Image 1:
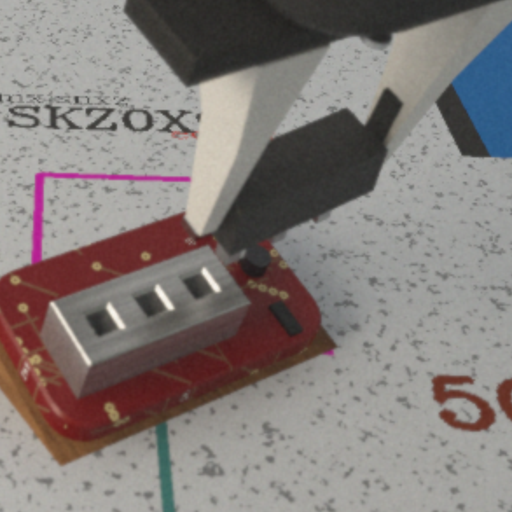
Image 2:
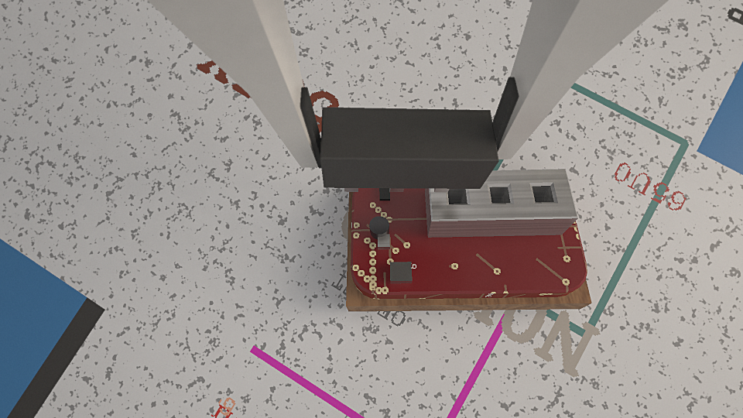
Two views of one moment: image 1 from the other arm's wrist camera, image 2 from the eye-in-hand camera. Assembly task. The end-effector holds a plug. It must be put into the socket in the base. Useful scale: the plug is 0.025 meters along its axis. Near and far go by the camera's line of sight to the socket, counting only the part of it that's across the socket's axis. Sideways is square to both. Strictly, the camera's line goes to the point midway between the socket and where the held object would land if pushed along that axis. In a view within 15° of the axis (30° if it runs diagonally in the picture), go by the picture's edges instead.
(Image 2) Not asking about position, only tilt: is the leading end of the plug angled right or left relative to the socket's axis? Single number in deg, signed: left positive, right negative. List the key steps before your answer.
Leading end at (396, 186)
20 mm back along its center line: (406, 145)
If it were straight, that would be at (397, 142)
The difference has a component of 9.6 px right
At about 4.44 px/mm, that's 9.6 / 4.44 = 2.2 mm
Its back end leans asin(2.2 / 20) = 6° that way, so its leading end points left
=> 6
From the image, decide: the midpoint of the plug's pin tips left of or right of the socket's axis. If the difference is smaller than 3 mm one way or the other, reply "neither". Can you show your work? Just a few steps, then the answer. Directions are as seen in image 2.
Leading end at (396, 186), socket at (500, 193)
Gap along the axis ≈ 7.3 mm
Pushed straight in, it lands at (395, 198)
Its miss has a component of 99.7 px left
Scale that way ≈ 3.59 px/mm
Offset = 99.7 / 3.59 = 27.8 mm
=> Left
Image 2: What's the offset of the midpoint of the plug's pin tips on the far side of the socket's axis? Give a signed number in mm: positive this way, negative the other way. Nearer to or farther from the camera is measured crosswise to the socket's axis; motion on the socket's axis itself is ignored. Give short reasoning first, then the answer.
Image 2: leading end at (396, 186), socket at (500, 193)
Image 1: leading end at (273, 235), socket at (152, 301)
Let g be the gap along the axis, d the offset away from image 2's camera, and s the offset to the right in image 2
s ≈ -27.8 mm
In image 2 it looks -9.6 mm out along the axis: 0.52 g + 0.83 d + 0.19 s = -9.6
In image 1 it looks 22.6 mm out along the axis: 0.62 g - 0.66 d - 0.42 s = 22.6
Solving: g = 7.2 mm, d = -9.7 mm
=> -9.7
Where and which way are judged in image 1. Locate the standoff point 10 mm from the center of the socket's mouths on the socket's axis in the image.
(164, 272)
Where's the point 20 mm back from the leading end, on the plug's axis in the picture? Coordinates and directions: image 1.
(291, 173)
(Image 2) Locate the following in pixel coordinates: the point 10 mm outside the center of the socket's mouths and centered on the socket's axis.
(509, 175)
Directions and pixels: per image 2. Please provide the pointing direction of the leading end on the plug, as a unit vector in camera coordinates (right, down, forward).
[-0.05, 0.40, 0.92]
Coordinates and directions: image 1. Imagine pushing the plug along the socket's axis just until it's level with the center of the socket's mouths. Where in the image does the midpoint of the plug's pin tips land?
(263, 256)
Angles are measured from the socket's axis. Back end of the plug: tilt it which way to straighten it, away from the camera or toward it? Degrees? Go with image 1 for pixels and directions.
Away from the camera, 3°
